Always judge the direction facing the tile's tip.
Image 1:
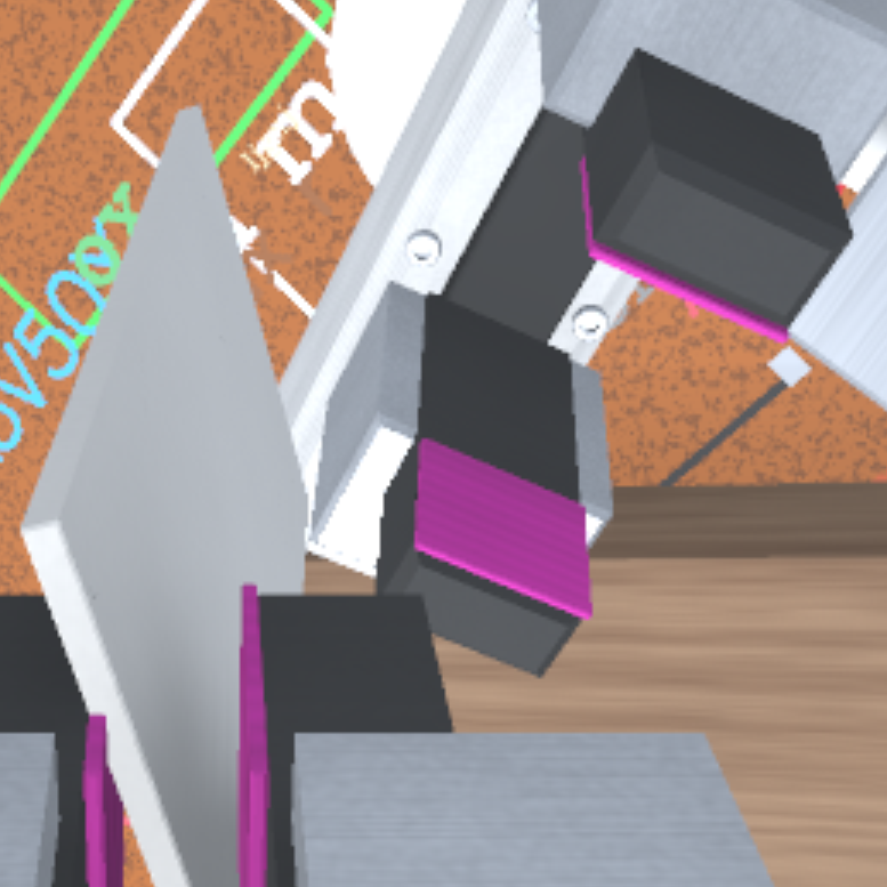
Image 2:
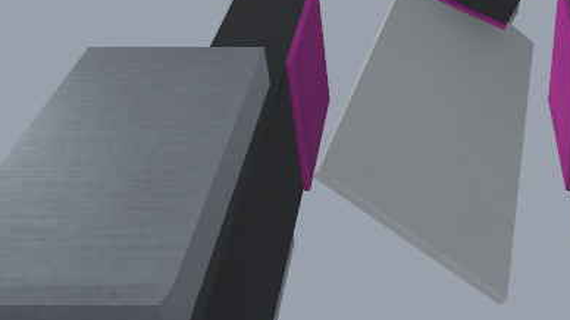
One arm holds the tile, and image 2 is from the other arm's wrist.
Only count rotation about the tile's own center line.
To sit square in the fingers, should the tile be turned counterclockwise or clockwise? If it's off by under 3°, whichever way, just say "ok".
counterclockwise

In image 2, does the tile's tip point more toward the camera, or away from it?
toward
